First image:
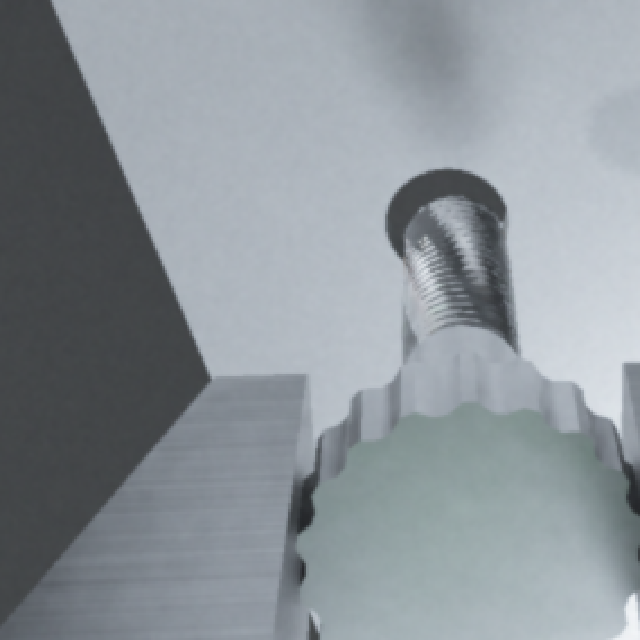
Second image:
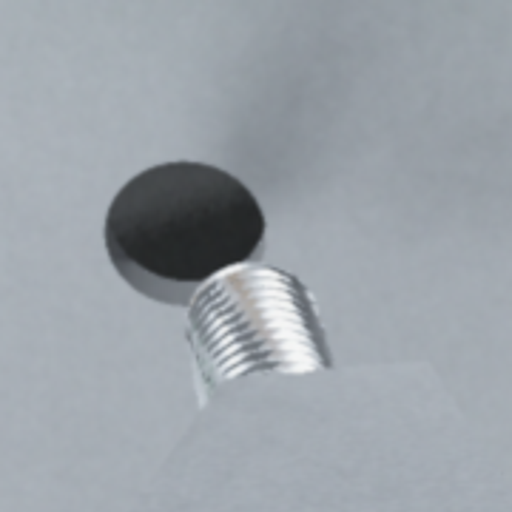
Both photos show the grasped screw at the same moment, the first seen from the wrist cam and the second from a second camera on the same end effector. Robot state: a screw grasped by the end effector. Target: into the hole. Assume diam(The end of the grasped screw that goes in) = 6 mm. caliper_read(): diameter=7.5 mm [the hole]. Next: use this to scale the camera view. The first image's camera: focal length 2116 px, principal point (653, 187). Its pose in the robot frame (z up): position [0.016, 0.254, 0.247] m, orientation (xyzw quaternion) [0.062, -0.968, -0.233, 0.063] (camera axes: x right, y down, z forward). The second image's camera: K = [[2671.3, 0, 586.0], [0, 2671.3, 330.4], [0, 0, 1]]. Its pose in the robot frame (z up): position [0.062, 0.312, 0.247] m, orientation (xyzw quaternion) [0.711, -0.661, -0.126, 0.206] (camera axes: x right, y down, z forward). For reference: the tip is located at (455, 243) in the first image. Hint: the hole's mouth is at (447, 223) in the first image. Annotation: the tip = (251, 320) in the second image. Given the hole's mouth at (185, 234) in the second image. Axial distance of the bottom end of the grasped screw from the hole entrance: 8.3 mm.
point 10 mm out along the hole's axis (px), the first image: (448, 307)
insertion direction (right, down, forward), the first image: [-0.09, -0.46, 0.88]
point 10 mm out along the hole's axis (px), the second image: (176, 333)
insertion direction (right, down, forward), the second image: [-0.09, -0.46, 0.88]
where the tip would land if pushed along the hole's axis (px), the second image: (254, 239)
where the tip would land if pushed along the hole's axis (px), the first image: (453, 177)
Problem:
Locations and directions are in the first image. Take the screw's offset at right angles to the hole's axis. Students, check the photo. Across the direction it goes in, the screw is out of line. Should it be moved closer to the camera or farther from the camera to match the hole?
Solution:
Farther
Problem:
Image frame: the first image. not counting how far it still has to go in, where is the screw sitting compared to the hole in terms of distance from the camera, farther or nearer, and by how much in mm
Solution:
nearer, 3.1 mm
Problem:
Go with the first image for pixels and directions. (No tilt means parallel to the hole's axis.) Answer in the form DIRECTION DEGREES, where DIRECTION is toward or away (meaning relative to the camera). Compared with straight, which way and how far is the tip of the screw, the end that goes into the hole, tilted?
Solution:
away 7
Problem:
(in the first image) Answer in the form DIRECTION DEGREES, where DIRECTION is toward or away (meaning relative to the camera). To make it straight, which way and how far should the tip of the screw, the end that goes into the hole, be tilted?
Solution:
toward 7
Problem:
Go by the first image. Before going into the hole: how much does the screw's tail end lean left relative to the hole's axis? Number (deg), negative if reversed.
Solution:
-1
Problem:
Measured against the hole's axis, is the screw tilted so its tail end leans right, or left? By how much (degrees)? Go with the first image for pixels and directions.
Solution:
right, 1°
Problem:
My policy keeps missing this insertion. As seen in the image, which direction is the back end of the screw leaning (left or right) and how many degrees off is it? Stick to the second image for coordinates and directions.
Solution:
Right, 7 degrees
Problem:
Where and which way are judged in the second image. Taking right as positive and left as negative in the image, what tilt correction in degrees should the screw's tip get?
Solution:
7°
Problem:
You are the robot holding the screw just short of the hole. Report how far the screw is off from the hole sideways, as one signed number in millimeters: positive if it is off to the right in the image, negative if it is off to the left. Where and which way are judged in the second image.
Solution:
+3.2 mm
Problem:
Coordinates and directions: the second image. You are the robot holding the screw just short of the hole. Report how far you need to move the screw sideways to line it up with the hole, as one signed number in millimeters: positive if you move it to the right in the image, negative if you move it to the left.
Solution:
-3.2 mm
